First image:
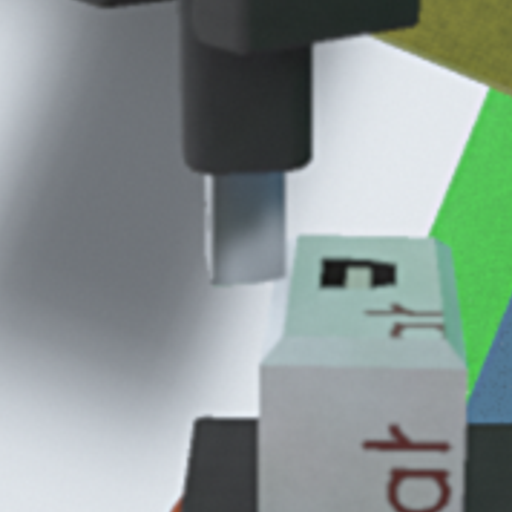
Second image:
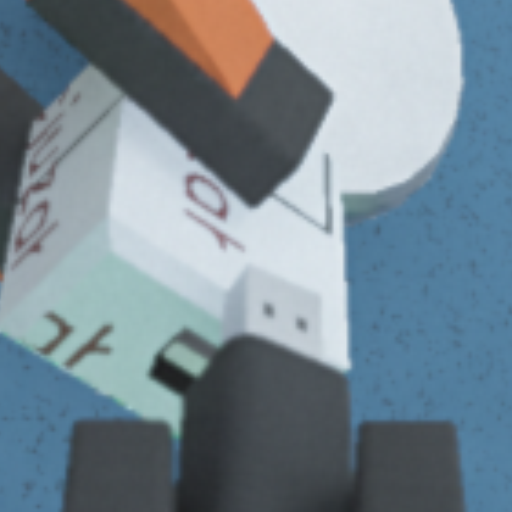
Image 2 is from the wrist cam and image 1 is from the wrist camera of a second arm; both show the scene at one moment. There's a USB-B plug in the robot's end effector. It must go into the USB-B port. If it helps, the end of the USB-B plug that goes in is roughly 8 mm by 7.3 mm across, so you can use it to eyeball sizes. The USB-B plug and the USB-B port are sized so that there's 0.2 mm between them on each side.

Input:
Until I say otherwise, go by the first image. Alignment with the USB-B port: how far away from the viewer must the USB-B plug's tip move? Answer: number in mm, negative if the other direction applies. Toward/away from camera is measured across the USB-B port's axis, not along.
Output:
-0.3

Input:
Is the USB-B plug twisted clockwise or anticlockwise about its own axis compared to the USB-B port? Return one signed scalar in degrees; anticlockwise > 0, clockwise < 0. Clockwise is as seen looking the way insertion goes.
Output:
10

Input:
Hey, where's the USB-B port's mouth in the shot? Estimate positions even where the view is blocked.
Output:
(358, 273)

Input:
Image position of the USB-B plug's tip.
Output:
(245, 270)

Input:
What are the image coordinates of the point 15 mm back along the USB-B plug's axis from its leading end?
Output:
(245, 125)

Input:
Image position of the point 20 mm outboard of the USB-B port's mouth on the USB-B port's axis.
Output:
(362, 78)

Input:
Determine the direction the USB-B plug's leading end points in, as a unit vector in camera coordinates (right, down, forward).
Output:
[-0.01, 0.96, 0.29]

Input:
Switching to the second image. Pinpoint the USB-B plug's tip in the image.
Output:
(265, 302)

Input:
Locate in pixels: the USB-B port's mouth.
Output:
(193, 369)

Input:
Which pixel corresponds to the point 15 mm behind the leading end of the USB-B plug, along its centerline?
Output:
(264, 414)

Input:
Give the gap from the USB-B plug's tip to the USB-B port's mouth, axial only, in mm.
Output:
0.1

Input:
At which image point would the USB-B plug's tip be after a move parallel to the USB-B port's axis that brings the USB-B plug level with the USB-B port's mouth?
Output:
(265, 301)

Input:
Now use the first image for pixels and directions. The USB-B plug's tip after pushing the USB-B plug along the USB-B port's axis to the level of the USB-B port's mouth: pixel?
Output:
(245, 271)

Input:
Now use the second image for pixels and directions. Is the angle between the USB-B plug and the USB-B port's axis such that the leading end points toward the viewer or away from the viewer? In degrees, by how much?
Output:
0°
